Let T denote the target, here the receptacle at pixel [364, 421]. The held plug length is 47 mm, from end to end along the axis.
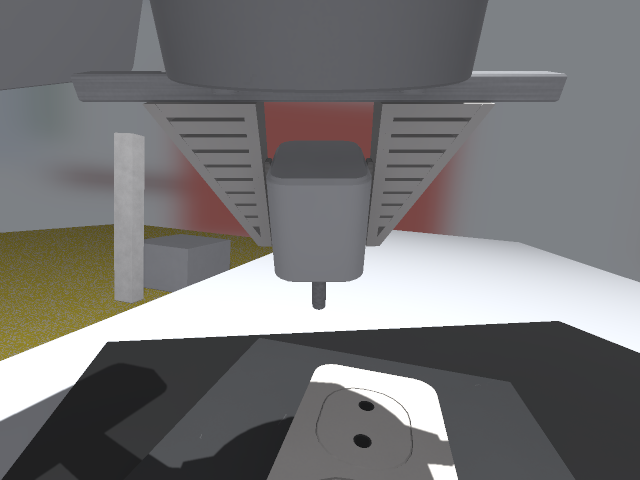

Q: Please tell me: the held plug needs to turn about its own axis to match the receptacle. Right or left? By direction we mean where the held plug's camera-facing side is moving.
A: Left
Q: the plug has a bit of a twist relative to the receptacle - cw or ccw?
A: ccw
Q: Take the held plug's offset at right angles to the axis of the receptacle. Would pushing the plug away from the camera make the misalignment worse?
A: Yes
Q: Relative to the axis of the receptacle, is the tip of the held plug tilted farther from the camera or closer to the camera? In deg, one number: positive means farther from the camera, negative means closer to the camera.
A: 25
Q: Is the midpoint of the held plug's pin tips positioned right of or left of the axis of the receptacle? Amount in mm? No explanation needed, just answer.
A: Left, 20.6 mm
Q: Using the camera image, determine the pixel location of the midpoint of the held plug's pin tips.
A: [318, 287]
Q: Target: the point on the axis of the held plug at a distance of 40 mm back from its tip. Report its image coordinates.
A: [318, 180]
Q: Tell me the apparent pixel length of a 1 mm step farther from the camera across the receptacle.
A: 1.9
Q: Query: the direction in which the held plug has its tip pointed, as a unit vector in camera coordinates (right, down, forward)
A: [0.00, 0.85, 0.53]
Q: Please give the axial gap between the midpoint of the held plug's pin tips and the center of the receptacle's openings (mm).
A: 47.5 mm
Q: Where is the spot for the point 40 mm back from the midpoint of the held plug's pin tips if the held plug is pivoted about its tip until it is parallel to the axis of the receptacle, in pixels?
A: [328, 172]
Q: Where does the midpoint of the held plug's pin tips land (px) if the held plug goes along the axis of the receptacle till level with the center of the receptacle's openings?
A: [308, 410]
